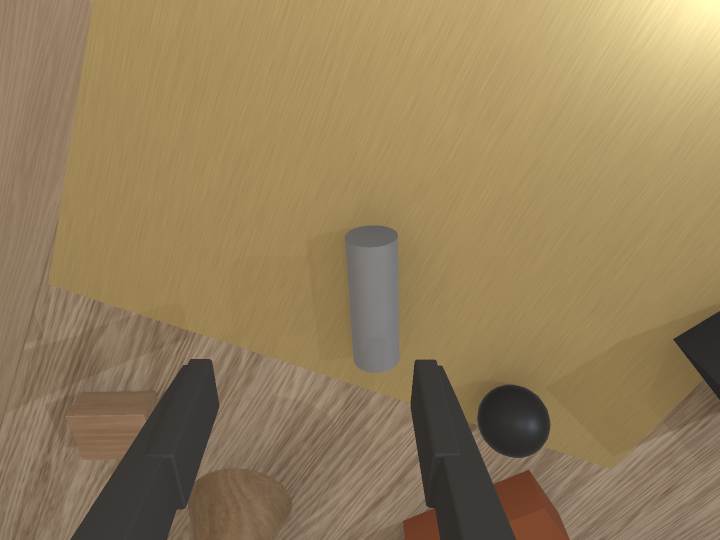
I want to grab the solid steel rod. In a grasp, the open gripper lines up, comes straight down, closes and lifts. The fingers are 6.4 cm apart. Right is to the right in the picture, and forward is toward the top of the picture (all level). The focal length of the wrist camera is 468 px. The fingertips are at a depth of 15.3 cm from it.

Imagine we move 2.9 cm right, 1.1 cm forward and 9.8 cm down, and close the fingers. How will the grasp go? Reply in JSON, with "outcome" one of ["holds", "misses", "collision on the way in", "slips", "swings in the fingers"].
{"outcome": "holds"}

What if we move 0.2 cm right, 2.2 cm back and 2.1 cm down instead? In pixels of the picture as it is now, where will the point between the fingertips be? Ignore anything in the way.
(326, 389)

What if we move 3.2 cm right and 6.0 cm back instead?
(404, 499)

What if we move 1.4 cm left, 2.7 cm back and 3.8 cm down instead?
(289, 371)

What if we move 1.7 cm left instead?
(263, 384)
